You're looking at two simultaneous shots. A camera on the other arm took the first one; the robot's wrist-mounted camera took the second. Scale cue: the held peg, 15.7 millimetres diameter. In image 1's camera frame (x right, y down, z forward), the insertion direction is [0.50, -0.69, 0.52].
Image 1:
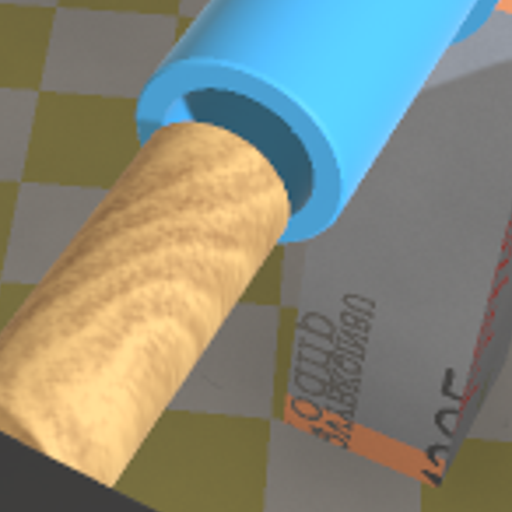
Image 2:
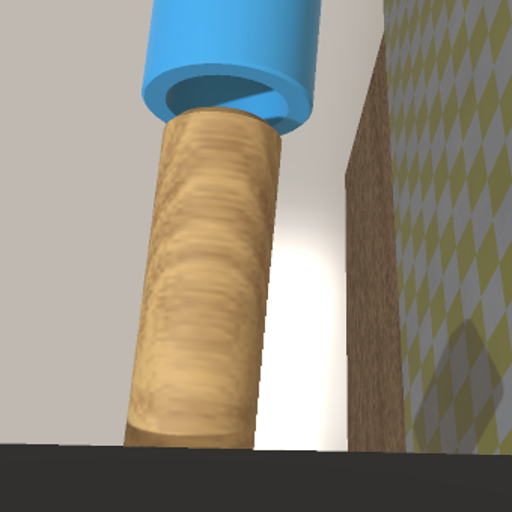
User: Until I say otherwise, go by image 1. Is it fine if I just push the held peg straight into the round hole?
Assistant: Yes. It's lined up and straight, so slide it straight in.
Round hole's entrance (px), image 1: x=236, y=156
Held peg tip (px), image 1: x=221, y=178
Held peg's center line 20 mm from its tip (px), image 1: x=121, y=318
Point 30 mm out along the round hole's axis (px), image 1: x=85, y=369
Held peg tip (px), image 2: x=223, y=129
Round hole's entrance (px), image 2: x=226, y=105
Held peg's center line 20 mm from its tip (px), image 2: x=207, y=275
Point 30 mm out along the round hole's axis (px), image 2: x=202, y=325
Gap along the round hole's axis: 3 mm
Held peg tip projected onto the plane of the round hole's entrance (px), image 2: x=225, y=105
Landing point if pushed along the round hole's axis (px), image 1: x=236, y=156
